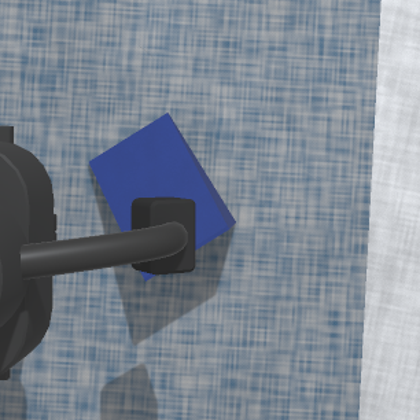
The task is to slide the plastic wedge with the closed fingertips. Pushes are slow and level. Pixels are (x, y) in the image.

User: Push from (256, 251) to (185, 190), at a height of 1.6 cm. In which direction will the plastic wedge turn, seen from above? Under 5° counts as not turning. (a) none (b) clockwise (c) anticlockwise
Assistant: c
